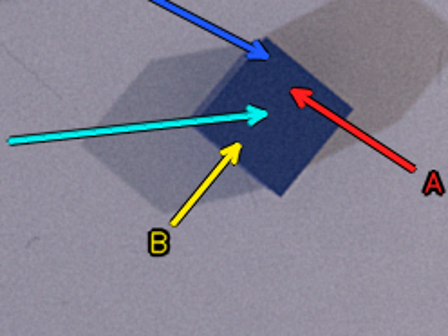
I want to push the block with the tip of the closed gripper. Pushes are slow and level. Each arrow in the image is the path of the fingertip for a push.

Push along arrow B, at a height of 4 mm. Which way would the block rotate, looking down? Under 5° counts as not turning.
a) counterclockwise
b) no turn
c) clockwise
b
